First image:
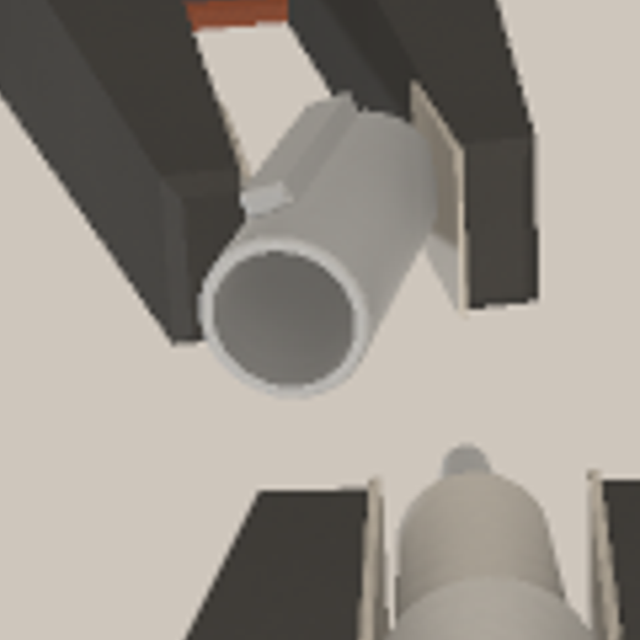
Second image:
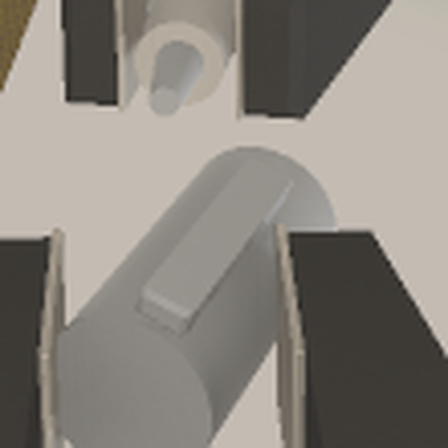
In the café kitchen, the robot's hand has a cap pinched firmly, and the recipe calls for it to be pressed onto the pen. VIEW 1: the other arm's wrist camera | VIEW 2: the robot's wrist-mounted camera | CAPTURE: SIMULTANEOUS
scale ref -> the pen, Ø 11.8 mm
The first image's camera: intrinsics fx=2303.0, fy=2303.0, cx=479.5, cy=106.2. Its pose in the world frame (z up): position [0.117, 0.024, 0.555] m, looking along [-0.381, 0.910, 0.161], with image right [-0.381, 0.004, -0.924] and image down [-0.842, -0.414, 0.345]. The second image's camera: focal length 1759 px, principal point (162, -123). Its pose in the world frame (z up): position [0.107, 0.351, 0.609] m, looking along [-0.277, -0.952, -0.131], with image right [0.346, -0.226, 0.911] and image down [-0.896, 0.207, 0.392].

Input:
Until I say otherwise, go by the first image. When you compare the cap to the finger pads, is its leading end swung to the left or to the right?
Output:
left
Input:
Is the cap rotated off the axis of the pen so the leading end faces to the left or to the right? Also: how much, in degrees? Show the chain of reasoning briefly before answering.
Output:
Leading end at (283, 319)
30 mm back along its center line: (363, 192)
If it were straight, that would be at (290, 190)
The difference has a component of 73.1 px to the right
At about 10.37 px/mm, that's 73.1 / 10.37 = 7.0 mm
Its back end leans asin(7.0 / 30) = 13° that way, so its leading end points to the left
So: 13 degrees left
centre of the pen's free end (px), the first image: (465, 466)
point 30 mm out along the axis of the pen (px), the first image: (447, 301)
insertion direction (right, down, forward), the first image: [0.06, 0.33, -0.94]
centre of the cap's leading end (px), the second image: (263, 216)
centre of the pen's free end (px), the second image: (164, 102)
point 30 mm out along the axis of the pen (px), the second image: (113, 233)
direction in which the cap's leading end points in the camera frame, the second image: [0.39, -0.29, 0.88]
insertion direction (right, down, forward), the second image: [0.16, -0.30, 0.94]
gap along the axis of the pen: 26.3 mm
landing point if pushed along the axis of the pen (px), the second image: (289, 102)
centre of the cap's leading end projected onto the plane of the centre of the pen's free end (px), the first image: (275, 467)
